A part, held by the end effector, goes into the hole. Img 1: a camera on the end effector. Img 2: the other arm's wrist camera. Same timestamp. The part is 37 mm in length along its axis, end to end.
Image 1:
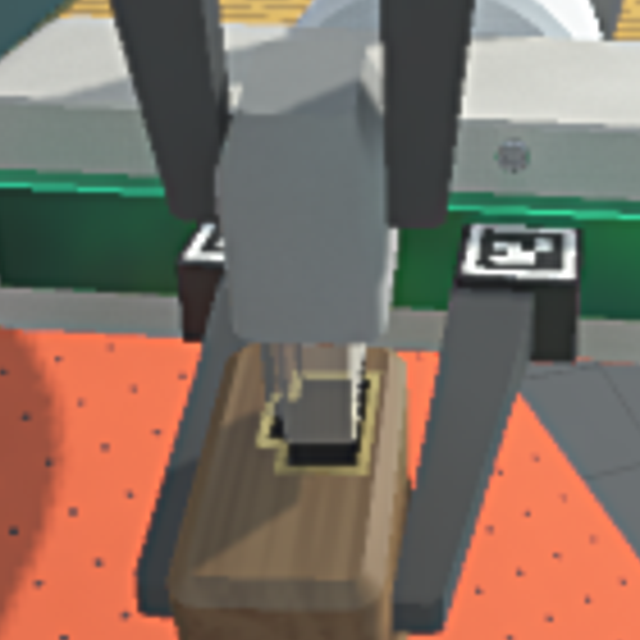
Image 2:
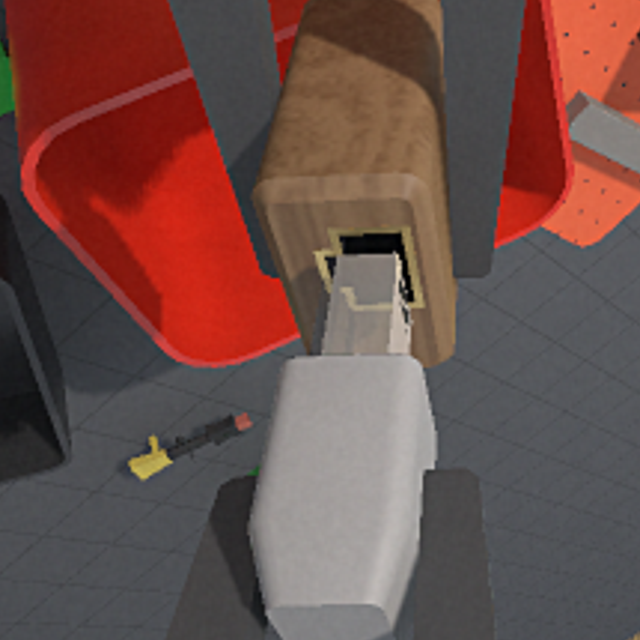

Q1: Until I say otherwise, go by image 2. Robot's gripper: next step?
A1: It's lined up and straight, so slide it straight in.
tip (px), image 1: (327, 402)
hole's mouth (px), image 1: (329, 421)
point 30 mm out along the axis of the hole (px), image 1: (311, 176)
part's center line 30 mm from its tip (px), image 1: (309, 151)
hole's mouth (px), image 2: (378, 270)
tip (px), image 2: (376, 287)
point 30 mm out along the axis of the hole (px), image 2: (349, 516)
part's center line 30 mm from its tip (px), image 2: (345, 545)
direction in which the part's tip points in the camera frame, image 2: [-0.01, -0.72, 0.69]
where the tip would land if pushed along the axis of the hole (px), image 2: (378, 270)
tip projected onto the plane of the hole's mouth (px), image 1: (329, 421)
